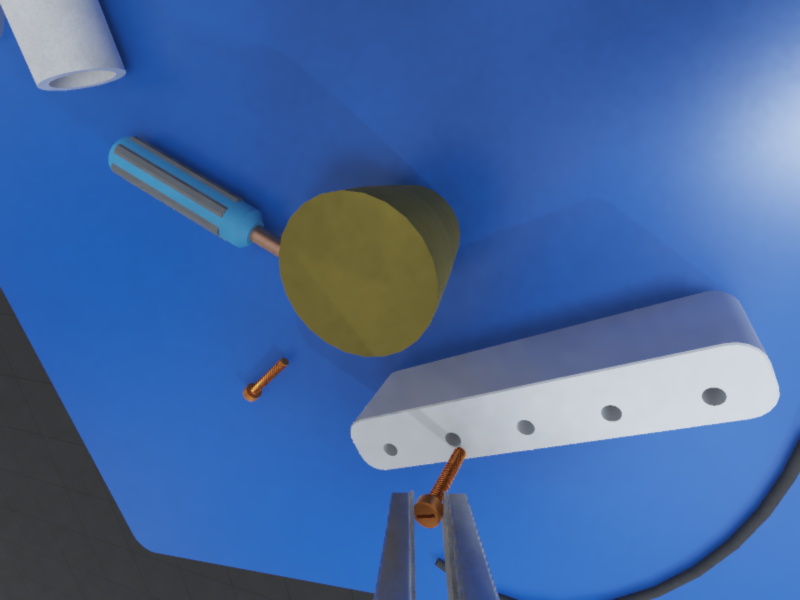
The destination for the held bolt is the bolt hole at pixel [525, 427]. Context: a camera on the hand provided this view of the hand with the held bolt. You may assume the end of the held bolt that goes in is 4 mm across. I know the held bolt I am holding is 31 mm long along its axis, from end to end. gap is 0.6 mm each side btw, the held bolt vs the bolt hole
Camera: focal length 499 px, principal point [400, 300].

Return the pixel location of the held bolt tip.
[460, 452]
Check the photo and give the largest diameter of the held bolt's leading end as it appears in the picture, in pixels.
13 px
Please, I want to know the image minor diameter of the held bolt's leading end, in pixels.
10 px
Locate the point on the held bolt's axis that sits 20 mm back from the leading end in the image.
[439, 491]
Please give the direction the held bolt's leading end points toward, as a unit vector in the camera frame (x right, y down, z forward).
[0.39, -0.26, 0.88]
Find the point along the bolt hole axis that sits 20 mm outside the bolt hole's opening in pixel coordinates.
[512, 474]
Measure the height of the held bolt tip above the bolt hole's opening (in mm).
2 mm
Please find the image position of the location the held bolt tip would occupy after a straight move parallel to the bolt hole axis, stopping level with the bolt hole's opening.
[461, 449]
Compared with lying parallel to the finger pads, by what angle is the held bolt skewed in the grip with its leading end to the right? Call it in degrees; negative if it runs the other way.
+23
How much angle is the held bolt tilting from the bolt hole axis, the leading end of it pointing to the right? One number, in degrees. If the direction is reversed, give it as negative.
+3
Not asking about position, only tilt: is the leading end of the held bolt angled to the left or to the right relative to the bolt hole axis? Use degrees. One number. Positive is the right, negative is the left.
+3
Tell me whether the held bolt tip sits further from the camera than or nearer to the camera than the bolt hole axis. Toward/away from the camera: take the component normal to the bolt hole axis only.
further
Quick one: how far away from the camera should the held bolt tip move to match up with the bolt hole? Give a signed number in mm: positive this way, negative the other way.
-17
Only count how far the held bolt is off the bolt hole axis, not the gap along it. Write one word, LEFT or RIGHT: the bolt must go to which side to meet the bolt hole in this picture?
RIGHT
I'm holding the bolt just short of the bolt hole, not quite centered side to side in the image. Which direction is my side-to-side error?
Leftward.
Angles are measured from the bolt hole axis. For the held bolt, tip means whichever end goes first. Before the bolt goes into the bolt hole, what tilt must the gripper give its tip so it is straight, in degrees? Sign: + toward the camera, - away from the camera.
+7°
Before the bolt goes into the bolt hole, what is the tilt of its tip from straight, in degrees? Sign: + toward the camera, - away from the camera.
-7°
